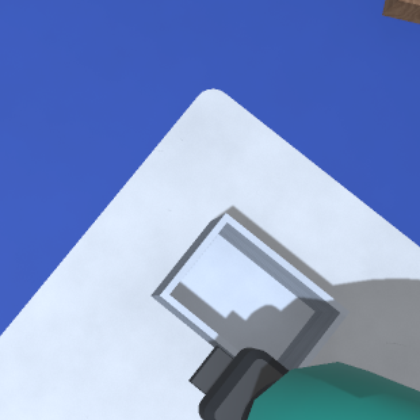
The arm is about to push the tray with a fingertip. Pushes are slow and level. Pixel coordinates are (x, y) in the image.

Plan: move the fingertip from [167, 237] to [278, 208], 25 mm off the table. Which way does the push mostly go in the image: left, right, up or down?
right

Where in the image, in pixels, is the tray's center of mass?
[243, 303]

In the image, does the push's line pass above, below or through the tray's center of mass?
Above it

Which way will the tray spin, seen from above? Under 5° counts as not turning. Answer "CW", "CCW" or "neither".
CW
